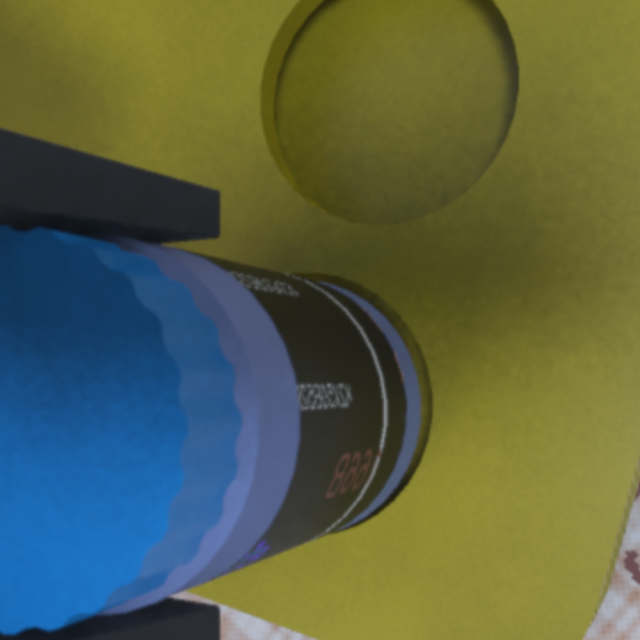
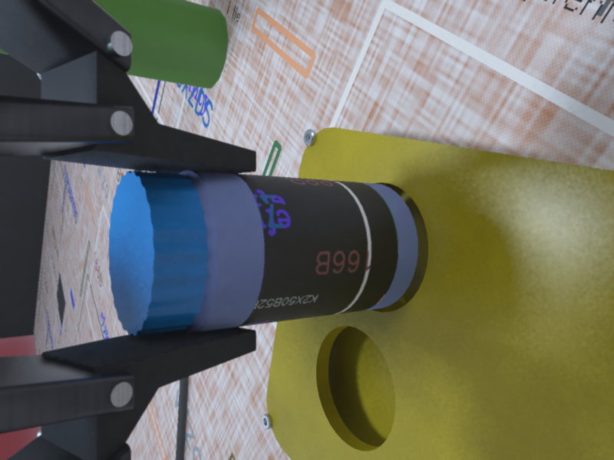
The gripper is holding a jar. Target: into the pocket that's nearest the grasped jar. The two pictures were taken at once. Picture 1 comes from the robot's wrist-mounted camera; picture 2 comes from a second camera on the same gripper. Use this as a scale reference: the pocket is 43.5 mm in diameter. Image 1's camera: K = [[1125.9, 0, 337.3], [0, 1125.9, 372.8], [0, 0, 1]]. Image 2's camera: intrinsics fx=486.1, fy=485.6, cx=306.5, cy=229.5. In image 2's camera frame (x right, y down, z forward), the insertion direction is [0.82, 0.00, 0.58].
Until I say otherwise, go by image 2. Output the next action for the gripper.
It's lined up and straight, so slide it straight in.
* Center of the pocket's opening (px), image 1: (304, 404)
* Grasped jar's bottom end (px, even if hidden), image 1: (301, 407)
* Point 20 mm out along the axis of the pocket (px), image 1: (256, 407)
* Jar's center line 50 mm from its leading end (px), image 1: (154, 418)
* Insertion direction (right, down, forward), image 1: [0.33, 0.00, 0.95]
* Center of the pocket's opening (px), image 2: (378, 247)
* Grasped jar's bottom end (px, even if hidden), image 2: (375, 245)
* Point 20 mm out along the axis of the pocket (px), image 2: (331, 248)
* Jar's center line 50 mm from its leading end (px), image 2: (241, 249)
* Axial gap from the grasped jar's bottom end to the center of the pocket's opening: 1.4 mm
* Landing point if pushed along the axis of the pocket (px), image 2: (378, 245)
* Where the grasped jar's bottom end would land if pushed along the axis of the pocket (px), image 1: (304, 407)

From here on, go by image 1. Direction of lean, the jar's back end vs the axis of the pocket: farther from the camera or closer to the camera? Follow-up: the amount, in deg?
0 degrees
